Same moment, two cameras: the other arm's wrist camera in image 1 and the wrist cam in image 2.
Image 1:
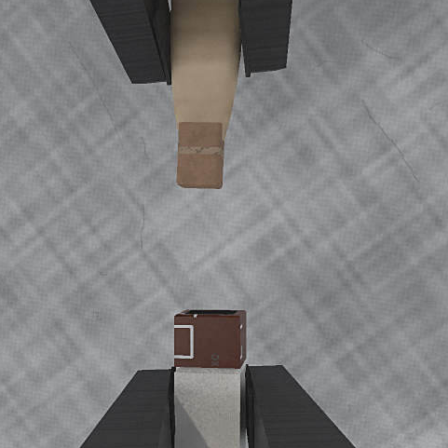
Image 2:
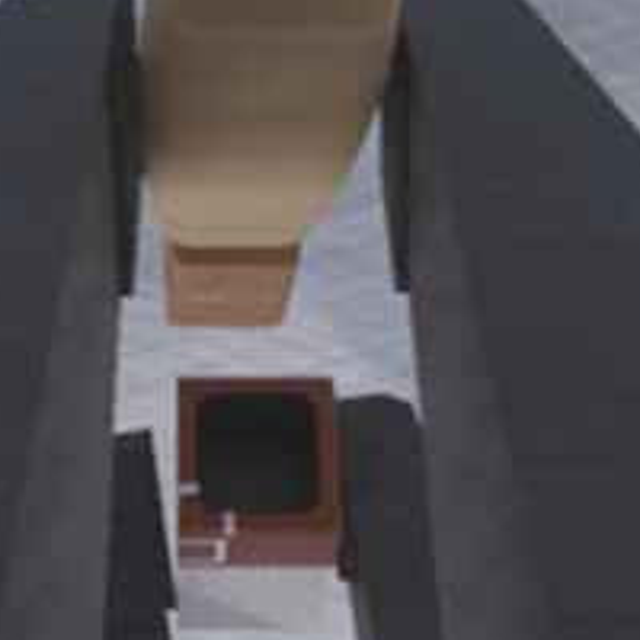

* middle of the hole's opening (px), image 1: (211, 312)
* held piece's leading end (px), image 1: (199, 186)
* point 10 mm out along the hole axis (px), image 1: (211, 263)
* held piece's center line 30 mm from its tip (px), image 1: (206, 40)
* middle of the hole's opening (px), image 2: (257, 452)
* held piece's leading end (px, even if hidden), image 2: (223, 272)
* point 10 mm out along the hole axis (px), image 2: (261, 414)
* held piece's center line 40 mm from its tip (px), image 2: (268, 23)
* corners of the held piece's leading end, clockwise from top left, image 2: (165, 219), (277, 219), (282, 327), (167, 327)
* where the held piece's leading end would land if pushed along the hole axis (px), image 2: (216, 388)
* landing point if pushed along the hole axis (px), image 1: (199, 309)

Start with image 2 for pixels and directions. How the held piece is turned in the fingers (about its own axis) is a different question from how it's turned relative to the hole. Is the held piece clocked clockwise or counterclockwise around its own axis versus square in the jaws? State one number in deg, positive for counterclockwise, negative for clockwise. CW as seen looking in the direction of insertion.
+1

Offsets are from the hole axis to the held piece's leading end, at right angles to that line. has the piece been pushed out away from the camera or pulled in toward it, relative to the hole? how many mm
pushed out away from the camera, 5.1 mm

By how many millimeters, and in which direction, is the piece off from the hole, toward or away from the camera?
5.1 mm away from the camera

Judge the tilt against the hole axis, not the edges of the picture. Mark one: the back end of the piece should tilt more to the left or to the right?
left

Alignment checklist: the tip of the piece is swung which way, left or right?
left

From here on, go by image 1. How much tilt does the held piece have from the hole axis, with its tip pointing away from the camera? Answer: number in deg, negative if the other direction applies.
0
